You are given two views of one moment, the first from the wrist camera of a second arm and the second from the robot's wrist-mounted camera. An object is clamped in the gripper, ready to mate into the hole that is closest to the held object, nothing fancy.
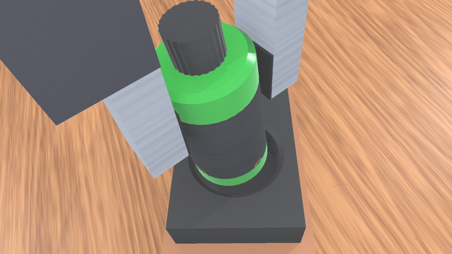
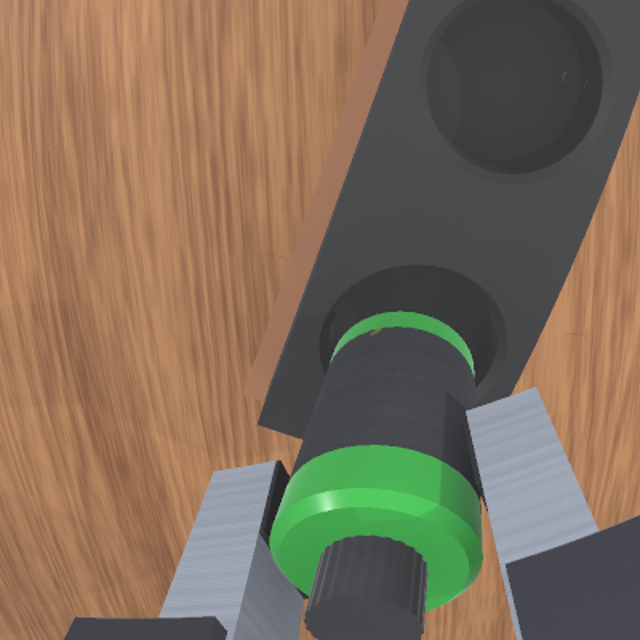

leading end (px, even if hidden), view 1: (231, 153)
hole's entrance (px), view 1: (235, 152)
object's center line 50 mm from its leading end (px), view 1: (207, 79)
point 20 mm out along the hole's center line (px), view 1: (232, 126)
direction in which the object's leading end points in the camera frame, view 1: [0.16, 0.53, 0.83]
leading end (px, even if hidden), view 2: (402, 367)
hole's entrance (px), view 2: (413, 350)
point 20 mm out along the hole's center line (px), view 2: (418, 394)
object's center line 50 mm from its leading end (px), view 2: (380, 521)
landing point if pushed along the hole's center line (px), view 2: (402, 358)
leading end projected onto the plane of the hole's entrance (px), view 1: (231, 158)
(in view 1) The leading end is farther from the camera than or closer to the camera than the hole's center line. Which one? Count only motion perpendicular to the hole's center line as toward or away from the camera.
closer
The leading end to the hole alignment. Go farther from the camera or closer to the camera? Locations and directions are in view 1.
farther
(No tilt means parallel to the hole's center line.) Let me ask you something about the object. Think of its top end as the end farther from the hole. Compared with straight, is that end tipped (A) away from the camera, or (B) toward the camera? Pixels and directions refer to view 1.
B
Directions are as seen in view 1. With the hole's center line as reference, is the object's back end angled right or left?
left
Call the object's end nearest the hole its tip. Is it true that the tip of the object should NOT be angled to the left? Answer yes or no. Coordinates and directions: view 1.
no
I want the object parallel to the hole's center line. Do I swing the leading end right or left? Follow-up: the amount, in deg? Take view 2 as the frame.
left, 6°
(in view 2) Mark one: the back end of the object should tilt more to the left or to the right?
right
